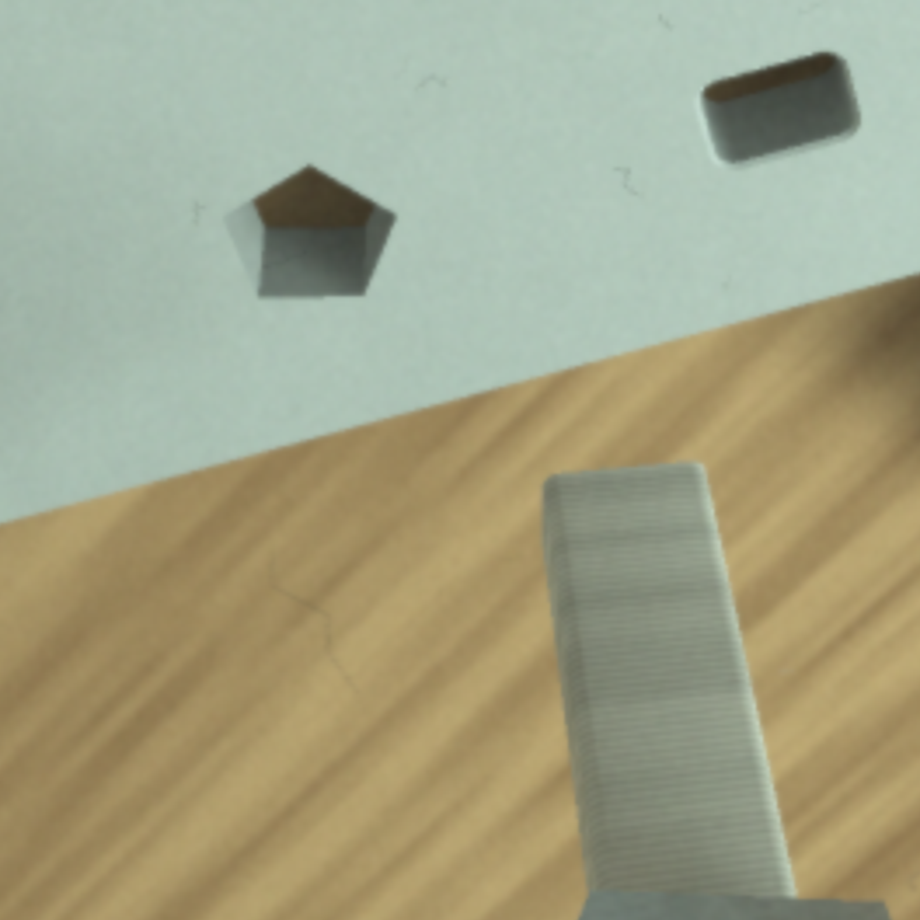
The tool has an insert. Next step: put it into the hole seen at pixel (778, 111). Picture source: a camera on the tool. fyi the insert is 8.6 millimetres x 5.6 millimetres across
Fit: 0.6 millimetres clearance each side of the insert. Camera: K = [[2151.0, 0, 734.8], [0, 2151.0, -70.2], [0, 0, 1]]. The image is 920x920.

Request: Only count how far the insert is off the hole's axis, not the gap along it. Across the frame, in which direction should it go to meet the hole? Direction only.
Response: right

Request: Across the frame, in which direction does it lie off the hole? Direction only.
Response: left

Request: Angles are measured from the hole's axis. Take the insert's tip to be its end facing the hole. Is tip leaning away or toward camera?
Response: toward

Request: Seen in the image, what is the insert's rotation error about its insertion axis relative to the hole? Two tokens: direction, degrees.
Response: clockwise 16

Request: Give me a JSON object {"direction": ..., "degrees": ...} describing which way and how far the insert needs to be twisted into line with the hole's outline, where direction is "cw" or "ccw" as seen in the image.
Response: {"direction": "ccw", "degrees": 16}

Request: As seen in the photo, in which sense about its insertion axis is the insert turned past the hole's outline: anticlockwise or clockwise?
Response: clockwise
